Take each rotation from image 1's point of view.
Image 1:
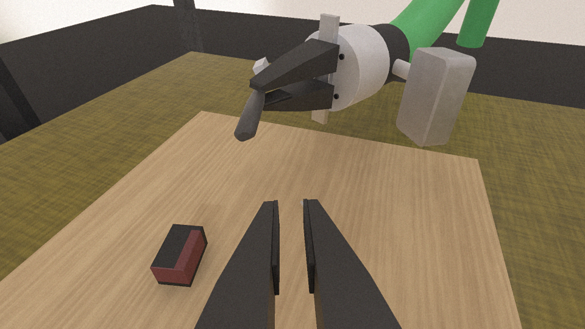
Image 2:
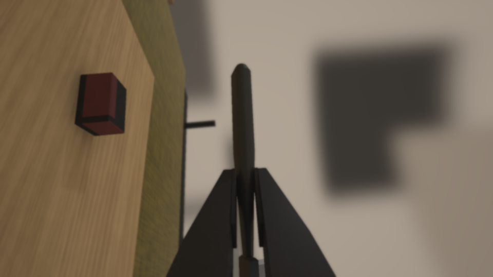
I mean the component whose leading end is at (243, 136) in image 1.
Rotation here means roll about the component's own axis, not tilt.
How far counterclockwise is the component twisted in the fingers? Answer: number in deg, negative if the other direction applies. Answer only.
26

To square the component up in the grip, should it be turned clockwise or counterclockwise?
Clockwise

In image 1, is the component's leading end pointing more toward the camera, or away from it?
Toward
